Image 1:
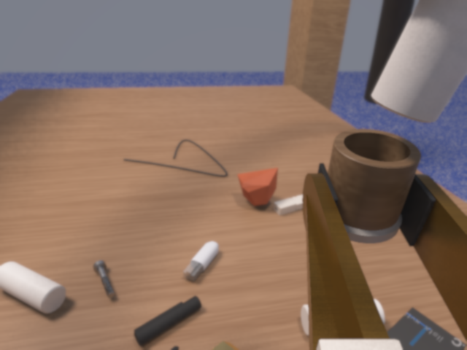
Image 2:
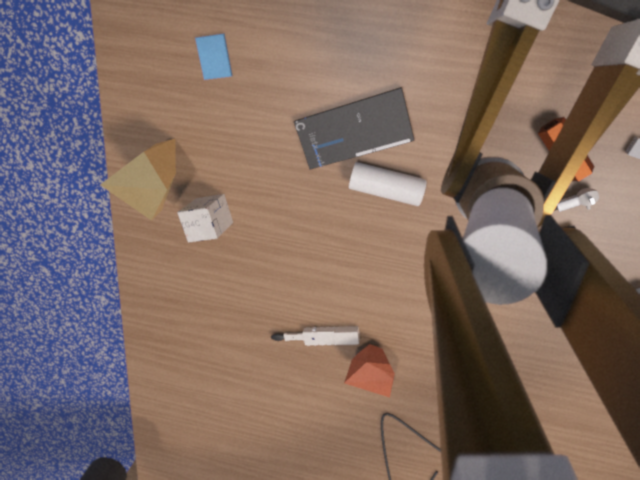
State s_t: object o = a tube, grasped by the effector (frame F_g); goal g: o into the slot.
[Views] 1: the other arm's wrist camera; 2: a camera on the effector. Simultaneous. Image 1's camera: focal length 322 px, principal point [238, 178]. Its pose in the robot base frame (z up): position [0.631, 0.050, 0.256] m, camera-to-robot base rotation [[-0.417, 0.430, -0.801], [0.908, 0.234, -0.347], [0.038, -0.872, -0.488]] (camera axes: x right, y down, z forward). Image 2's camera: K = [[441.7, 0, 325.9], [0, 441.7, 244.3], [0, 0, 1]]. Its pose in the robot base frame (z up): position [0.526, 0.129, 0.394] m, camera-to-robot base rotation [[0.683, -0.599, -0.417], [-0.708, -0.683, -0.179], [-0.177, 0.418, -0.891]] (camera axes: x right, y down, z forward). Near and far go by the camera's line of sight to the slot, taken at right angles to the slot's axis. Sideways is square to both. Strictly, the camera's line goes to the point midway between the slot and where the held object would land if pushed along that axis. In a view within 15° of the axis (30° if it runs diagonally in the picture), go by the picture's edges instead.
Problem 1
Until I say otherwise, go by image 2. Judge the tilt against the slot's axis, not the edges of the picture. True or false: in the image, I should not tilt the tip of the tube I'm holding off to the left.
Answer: False
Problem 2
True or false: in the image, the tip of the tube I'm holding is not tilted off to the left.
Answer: True
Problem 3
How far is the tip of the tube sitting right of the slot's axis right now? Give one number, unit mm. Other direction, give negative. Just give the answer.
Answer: -5.2
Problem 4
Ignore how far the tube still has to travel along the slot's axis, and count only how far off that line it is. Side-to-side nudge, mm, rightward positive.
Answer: 5.2 mm
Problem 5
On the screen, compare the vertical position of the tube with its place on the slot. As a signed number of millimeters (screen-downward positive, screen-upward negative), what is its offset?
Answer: -1.6 mm
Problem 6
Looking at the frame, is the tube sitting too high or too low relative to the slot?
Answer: Too high
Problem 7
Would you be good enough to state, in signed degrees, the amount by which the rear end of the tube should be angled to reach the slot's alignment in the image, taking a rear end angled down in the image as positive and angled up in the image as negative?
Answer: +4°
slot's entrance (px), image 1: [376, 145]
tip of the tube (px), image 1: [401, 109]
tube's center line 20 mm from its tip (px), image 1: [435, 50]
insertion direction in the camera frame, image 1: [-0.01, 0.83, 0.55]
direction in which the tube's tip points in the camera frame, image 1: [-0.26, 0.81, 0.52]
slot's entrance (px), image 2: [505, 210]
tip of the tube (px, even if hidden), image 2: [501, 216]
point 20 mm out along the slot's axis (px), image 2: [518, 226]
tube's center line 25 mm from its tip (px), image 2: [500, 232]
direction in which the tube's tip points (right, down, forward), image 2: [0.36, -0.28, 0.89]
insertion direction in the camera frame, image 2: [0.13, -0.36, 0.92]
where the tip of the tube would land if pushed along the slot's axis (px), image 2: [493, 206]
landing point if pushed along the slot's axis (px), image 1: [390, 145]
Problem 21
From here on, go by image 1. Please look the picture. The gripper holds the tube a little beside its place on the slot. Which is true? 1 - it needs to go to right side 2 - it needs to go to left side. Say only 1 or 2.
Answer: 2
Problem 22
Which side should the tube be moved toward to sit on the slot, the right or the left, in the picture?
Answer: left
